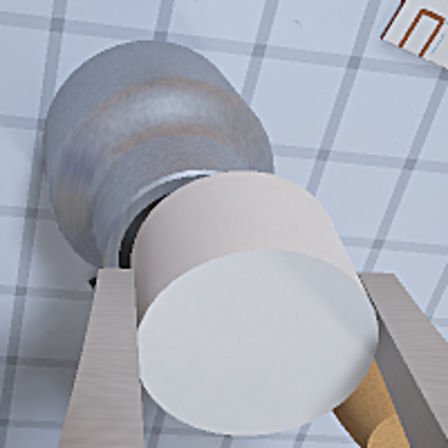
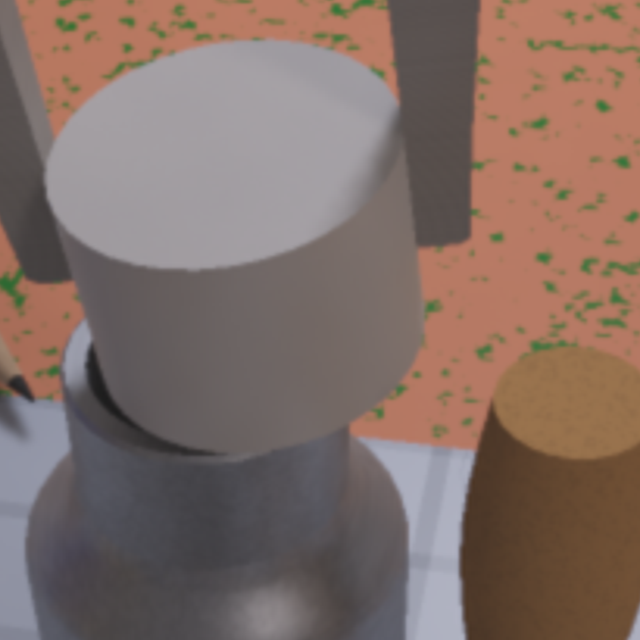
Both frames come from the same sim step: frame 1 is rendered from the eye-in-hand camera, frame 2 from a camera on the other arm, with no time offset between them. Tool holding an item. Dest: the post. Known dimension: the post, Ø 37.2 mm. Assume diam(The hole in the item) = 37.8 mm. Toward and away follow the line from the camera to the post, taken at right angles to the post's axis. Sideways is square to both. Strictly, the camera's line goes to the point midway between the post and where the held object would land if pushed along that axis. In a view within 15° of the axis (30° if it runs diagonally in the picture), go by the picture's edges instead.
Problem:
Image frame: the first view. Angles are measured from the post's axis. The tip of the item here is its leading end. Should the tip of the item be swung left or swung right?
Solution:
It should be swung left.

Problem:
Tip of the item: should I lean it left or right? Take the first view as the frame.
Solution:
Left.

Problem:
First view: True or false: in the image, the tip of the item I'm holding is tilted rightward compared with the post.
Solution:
True

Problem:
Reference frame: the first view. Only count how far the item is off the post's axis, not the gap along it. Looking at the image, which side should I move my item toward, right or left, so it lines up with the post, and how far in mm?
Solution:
Left, 6.7 mm

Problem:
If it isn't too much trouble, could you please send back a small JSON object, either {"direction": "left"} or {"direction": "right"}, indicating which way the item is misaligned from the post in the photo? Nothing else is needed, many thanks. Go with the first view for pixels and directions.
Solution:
{"direction": "right"}
